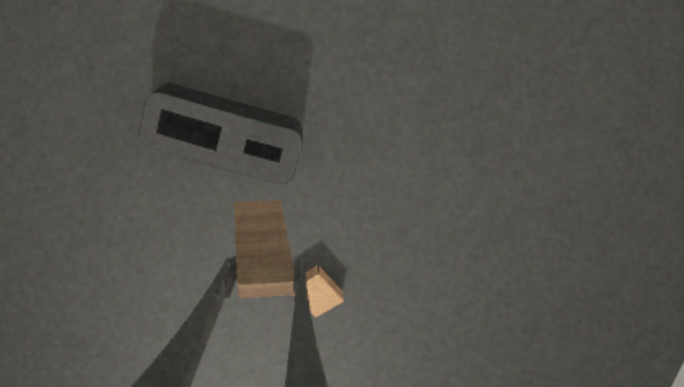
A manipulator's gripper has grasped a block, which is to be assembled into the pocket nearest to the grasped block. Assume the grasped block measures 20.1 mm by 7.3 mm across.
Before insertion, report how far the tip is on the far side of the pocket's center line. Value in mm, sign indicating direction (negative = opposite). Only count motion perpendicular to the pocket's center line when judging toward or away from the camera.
-0.8

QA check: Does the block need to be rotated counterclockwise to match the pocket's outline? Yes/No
No

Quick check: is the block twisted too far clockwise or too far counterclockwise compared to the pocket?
counterclockwise

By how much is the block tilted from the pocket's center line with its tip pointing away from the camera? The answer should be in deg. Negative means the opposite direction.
-6

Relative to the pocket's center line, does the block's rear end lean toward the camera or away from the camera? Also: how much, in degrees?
Away, 6 degrees

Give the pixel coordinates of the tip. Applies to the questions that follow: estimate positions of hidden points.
(257, 207)

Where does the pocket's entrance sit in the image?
(263, 150)

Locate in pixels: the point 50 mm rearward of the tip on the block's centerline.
(266, 281)

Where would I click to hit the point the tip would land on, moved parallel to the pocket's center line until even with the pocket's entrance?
(267, 150)
